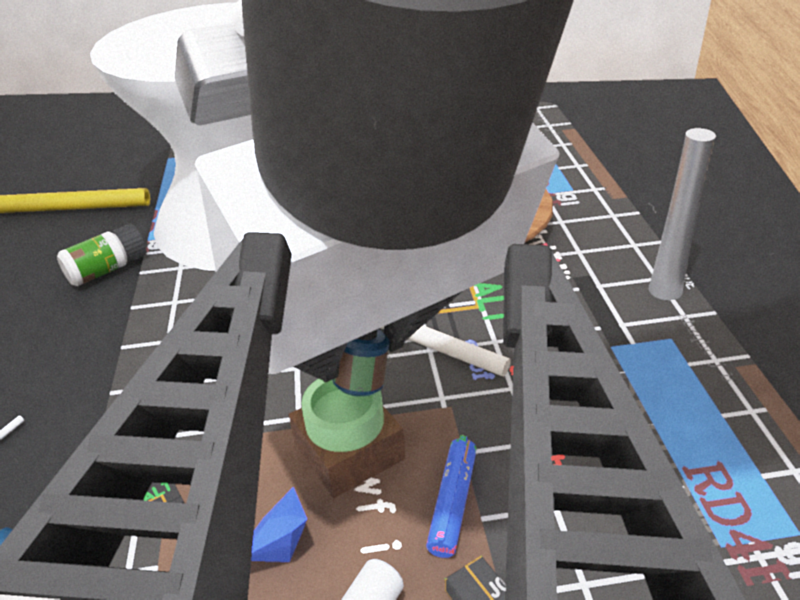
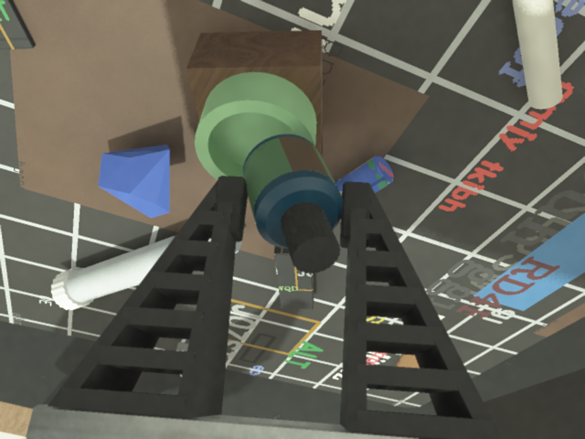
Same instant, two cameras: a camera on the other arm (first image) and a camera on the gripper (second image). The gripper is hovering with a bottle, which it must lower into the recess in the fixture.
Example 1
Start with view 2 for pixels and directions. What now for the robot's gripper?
Swing the bottle's back end 15° left and 12° away from the camera, pivoting on its leading end. Shift the bottle 7.4 mm left. Then push it straight in.
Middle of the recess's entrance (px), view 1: (341, 399)
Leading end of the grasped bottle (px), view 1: (357, 385)
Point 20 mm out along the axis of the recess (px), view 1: (336, 364)
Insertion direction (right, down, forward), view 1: [0.05, 0.78, 0.62]
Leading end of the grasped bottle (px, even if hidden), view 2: (280, 165)
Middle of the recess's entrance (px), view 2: (255, 151)
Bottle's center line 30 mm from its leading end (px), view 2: (309, 238)
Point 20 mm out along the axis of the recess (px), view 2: (245, 204)
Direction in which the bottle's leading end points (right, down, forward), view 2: [-0.24, -0.62, 0.75]
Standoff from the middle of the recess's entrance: 4.5 mm
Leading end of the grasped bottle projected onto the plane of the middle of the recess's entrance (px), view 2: (282, 154)
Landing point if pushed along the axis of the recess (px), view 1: (358, 393)
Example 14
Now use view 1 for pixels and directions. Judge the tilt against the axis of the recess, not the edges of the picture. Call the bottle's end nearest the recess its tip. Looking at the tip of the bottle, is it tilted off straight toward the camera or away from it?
Toward
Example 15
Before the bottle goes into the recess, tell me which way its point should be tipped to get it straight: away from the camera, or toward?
Away
